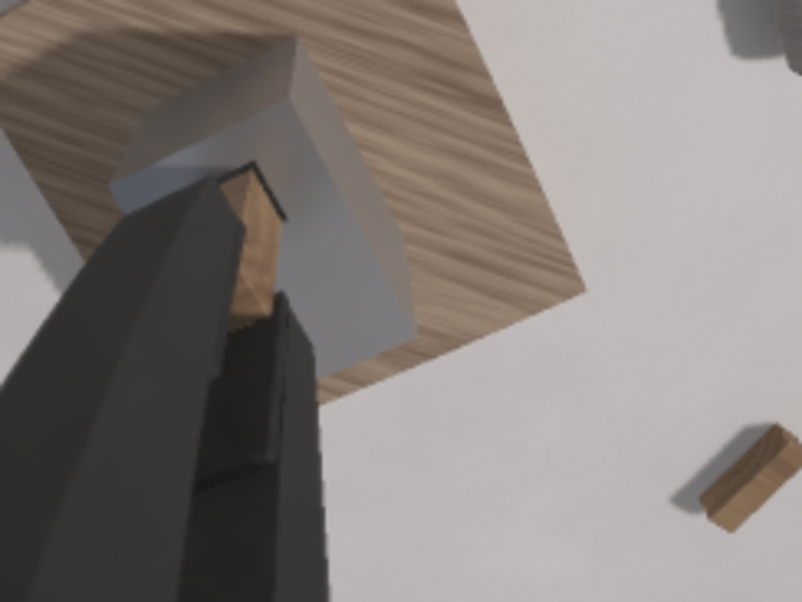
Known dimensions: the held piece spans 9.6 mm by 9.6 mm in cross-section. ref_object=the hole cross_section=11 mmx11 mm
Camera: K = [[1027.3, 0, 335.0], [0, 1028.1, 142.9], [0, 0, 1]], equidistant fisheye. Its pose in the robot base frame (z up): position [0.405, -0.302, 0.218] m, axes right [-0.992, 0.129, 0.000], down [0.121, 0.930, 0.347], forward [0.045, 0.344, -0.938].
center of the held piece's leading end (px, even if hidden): (239, 208)
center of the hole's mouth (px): (239, 205)
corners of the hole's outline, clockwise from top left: (190, 190), (254, 159), (288, 220), (225, 249)
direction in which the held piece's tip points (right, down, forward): [0.00, -0.34, 0.94]
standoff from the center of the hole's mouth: 0.0002 m
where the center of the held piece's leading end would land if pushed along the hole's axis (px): (239, 208)

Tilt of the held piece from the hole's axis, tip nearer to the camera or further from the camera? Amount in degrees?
Unclear from this view: somewhere between 18° nearer and 12° further. I'd look again from closer, or from another side.

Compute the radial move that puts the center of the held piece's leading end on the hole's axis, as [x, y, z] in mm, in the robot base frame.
[-0.1, -0.4, 0.0]

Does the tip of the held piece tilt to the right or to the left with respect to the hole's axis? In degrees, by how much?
Hard to tell from this view: somewhere between 22° left and 7° right. I'd look again from closer, or from another side.

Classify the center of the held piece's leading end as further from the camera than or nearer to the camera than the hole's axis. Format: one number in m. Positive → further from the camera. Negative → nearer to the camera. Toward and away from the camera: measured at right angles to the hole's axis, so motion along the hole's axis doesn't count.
0.0005

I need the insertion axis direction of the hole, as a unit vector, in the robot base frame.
[0.00, 0.00, -1.00]
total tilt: 0°
